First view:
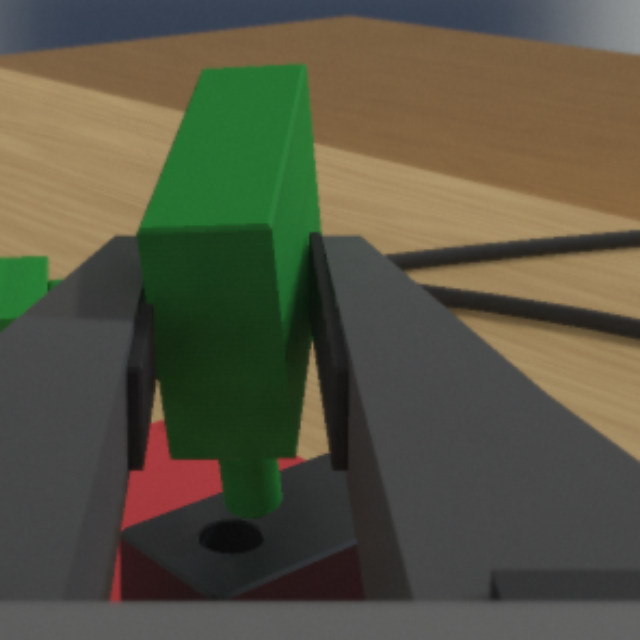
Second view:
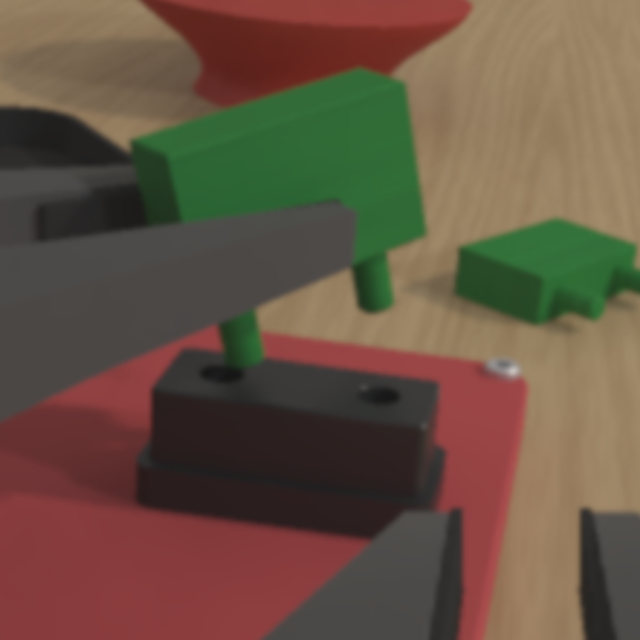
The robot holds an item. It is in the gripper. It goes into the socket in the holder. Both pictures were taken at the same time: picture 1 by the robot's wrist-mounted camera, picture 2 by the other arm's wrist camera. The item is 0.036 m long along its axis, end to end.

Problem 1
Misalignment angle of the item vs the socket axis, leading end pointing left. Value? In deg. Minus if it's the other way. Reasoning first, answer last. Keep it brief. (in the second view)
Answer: Leading end at [312, 333]
30 mm back along its center line: [278, 149]
If it were straight, that would be at [324, 145]
The difference has a component of 45.9 px left
At about 6.96 px/mm, that's 45.9 / 6.96 = 6.6 mm
Its rear end leans asin(6.6 / 30) = 13° that way, so its leading end points right
=> -13
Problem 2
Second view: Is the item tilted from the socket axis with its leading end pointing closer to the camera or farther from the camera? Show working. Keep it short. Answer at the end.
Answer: If it were straight, the item would be seen about 67° from end-on
It's seen about 65° from end-on
Its rear end leans 67 - 65 = 2° closer to the camera, so its leading end points farther from the camera
=> Farther
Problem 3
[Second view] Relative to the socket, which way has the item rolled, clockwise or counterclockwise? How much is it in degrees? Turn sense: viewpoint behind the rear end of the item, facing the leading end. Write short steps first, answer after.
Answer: Across its leading end, its midline runs from [228, 368] to [391, 301]
Matched to the socket, that would run from [219, 338] to [407, 328]
So it's rolled about 44° counterclockwise
=> Counterclockwise, 44 degrees
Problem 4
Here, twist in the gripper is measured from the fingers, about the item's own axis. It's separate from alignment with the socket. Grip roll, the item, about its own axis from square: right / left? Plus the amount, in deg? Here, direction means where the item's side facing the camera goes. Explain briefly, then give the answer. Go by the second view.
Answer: Across its leading end, its midline runs from [228, 368] to [391, 301]
Square in the fingers, that would run from [235, 371] to [384, 298]
So it's rolled about 7° left
=> Left, 7 degrees
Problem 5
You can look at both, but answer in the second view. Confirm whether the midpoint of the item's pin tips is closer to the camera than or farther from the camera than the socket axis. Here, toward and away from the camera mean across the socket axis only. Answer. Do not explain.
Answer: Farther
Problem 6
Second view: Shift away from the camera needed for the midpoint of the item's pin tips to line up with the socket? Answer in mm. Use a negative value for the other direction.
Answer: -8.5
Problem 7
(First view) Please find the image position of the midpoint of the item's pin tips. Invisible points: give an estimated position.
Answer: [265, 432]
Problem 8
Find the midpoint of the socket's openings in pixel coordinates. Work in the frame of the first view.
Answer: [318, 501]
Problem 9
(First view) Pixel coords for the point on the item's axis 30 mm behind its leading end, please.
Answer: [237, 190]
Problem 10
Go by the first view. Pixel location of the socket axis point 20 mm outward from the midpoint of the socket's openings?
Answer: [320, 323]
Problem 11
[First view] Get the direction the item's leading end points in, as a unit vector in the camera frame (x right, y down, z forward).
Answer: [0.10, 0.91, 0.39]
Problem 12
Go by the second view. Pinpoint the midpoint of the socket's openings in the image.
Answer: [300, 384]
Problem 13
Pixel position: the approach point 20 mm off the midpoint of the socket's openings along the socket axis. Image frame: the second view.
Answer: [307, 259]
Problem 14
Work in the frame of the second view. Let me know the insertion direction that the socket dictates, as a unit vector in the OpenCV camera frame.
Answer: [-0.11, 0.91, 0.40]
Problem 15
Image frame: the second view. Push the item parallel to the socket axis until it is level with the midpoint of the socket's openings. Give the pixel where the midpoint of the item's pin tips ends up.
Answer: [310, 362]
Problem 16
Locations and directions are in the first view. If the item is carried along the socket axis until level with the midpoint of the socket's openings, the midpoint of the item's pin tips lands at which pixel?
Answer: [265, 473]
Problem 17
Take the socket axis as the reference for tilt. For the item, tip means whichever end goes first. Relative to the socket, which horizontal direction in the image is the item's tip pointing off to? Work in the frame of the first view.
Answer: Right
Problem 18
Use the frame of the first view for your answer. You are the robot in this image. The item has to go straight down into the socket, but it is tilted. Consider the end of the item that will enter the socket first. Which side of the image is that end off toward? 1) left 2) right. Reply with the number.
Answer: 2
